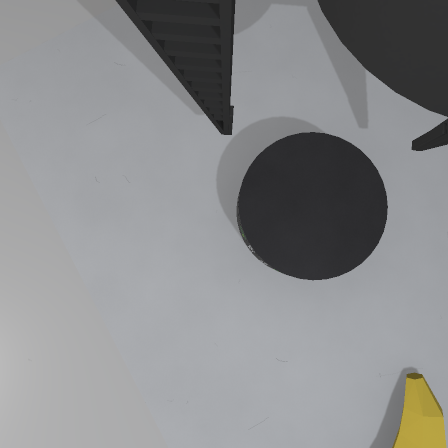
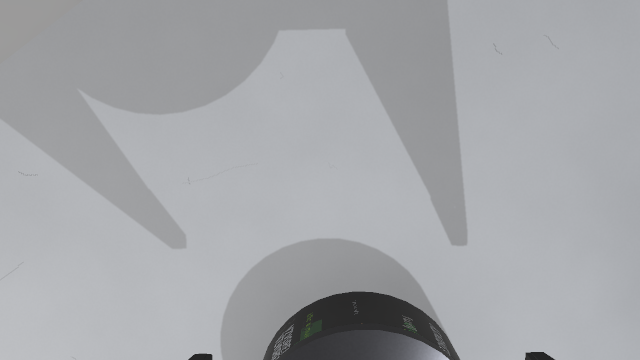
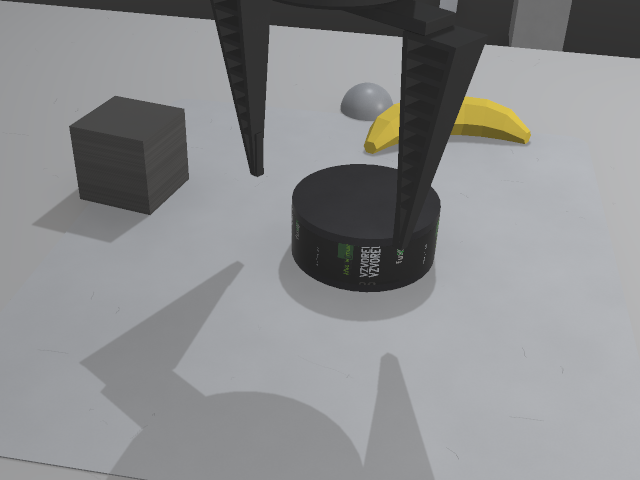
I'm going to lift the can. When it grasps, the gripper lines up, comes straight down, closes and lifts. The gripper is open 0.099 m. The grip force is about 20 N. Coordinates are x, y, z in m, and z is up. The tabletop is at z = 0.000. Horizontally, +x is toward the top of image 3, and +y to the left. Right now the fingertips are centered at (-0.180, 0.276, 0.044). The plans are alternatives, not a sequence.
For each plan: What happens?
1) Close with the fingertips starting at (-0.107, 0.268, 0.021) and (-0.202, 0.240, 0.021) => It's held firmly, and lifts cleanly.
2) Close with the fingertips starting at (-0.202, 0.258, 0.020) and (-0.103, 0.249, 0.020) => It's held firmly, and lifts cleanly.
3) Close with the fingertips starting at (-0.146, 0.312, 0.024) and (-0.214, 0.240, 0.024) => It slips out as the fingers close.
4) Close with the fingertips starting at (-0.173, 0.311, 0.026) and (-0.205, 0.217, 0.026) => A finger catches its edge, and pushes it aside.
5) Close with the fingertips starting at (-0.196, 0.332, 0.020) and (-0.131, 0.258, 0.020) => A finger hits the can on the way in.
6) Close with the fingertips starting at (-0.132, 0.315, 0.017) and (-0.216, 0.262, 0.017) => A finger catches its edge, and pushes it aside.
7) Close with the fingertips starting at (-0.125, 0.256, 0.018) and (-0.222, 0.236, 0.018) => A finger hits the can on the way in.
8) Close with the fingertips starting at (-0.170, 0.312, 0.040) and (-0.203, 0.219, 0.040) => The fingers miss it, and close on air.
